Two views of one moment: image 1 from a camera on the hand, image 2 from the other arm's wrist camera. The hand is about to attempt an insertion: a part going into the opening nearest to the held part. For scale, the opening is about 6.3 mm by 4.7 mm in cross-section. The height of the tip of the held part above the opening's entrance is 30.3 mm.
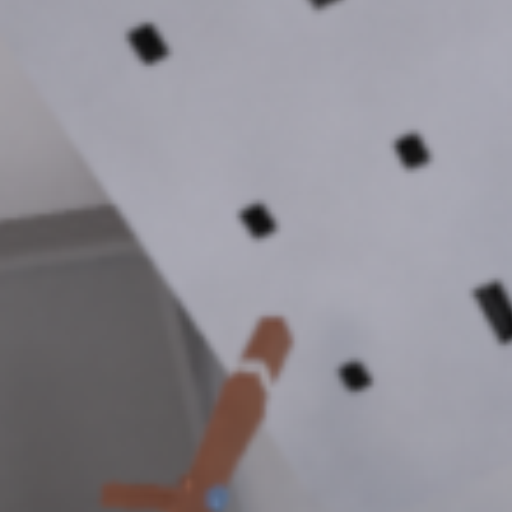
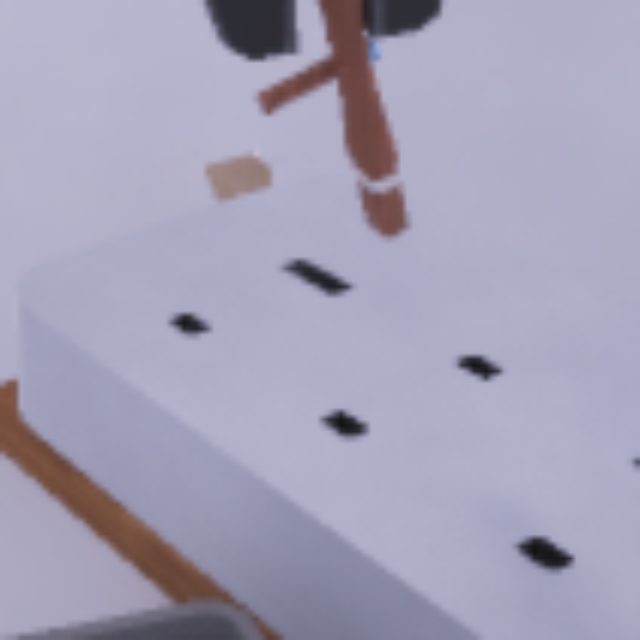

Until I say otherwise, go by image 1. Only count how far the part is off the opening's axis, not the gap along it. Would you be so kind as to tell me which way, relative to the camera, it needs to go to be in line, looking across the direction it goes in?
Away from the camera
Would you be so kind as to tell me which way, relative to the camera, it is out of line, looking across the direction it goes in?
Toward the camera
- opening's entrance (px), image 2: [345, 424]
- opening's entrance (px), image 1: [258, 221]
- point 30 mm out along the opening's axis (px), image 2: [362, 233]
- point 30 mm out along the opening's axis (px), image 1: [248, 339]
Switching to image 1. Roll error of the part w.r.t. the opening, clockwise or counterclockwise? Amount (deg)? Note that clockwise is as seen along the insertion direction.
Unclear from this view: probably between 36 degrees clockwise and 0 degrees. A closer look or another angle would help.
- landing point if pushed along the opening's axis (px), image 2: [369, 416]
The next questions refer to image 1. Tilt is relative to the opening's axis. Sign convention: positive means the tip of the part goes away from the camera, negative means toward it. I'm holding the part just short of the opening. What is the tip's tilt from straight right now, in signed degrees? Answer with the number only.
-12
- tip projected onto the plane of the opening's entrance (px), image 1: [283, 211]
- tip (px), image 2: [387, 224]
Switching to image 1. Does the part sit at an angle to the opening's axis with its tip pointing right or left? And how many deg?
right, 17 degrees
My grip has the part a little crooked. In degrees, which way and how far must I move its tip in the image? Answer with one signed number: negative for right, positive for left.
17°
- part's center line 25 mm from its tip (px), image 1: [206, 482]
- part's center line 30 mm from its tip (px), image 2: [347, 41]
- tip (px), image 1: [276, 329]
